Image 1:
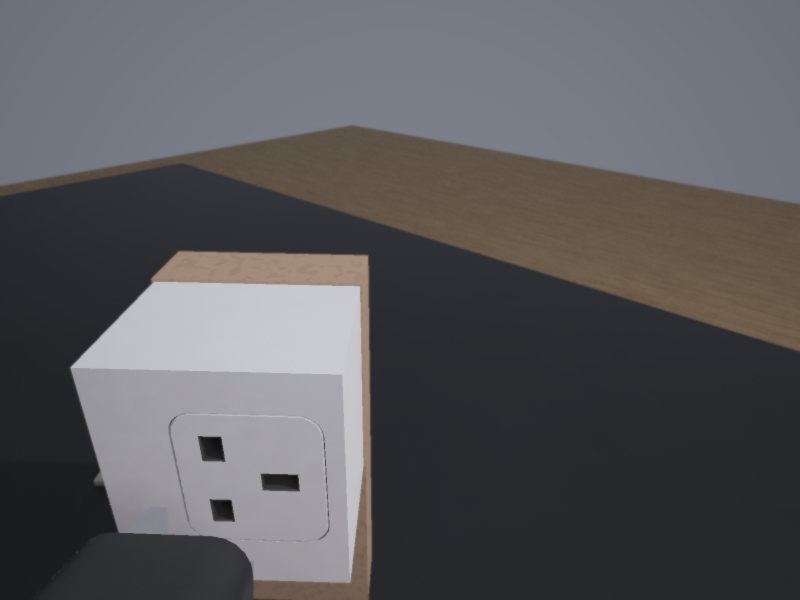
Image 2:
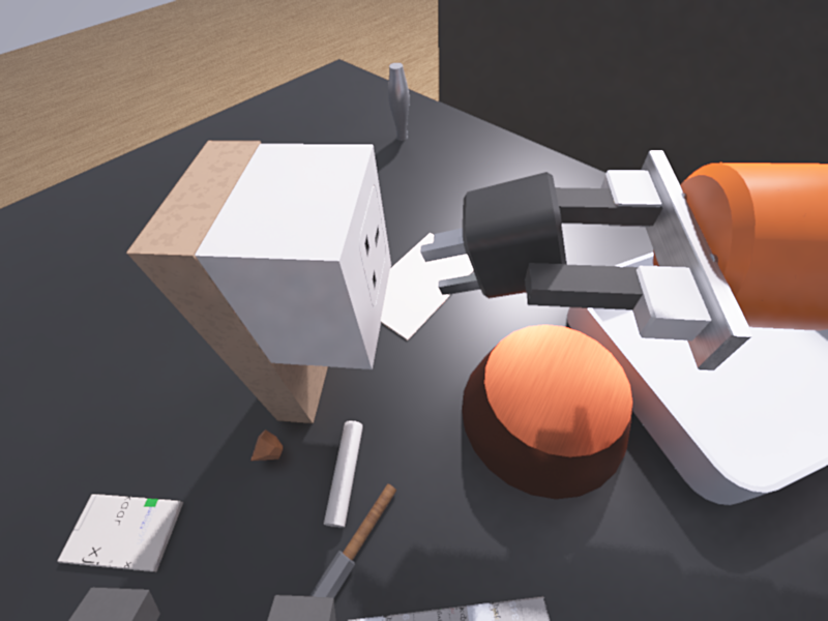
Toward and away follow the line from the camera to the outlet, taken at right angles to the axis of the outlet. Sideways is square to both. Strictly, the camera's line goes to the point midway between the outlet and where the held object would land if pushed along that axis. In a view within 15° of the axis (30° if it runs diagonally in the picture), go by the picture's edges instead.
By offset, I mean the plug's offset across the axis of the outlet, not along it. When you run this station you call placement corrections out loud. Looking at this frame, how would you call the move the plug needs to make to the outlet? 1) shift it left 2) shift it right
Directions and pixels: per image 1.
2

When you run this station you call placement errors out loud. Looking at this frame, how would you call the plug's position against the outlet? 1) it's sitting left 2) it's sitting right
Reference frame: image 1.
1

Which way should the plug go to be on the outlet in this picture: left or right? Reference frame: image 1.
right

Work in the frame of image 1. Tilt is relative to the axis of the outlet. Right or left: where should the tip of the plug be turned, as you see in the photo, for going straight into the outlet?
left

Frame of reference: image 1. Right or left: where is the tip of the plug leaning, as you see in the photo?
right

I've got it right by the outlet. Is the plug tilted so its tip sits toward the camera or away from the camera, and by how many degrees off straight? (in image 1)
Tip away from the camera, 17°

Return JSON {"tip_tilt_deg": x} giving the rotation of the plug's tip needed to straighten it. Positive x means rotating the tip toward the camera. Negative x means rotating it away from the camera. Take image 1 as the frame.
{"tip_tilt_deg": 17}
